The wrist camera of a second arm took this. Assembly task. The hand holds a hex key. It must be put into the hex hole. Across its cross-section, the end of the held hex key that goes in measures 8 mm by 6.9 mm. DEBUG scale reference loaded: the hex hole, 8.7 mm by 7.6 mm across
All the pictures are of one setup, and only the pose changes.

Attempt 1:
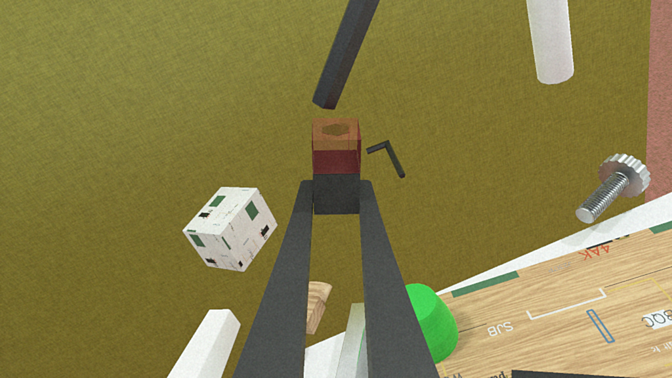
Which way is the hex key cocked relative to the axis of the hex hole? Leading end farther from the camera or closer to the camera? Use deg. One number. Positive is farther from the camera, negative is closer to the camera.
2
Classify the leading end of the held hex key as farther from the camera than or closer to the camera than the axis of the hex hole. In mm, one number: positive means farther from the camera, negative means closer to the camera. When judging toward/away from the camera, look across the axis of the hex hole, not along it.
5
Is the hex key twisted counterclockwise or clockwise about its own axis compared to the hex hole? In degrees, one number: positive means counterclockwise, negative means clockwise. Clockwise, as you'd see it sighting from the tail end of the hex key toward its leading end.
-2
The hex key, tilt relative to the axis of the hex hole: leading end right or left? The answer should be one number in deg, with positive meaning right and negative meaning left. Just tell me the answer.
-21
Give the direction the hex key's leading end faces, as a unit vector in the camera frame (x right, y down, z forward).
[-0.36, 0.78, 0.51]
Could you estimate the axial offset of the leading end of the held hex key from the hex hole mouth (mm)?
6 mm

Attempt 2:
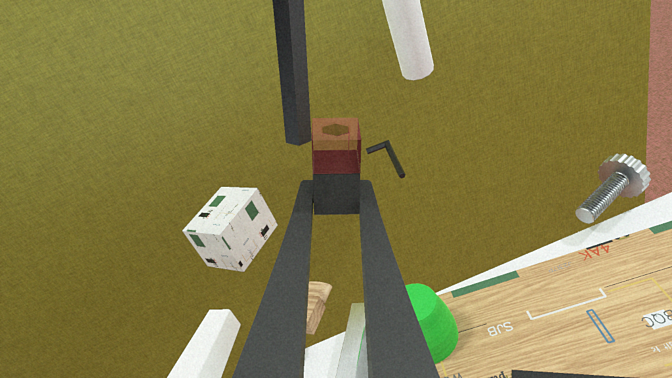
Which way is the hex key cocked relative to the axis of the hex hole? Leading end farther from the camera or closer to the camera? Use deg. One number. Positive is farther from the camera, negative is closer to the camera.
6
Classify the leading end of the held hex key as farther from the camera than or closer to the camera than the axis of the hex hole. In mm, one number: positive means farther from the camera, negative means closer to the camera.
-7
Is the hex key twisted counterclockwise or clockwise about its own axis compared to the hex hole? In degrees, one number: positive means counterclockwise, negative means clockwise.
6
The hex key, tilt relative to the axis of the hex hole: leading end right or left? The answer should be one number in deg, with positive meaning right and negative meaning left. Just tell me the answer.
1
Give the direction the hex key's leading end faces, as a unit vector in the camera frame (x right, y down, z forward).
[0.02, 0.79, 0.61]
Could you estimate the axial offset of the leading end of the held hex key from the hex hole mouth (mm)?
0 mm
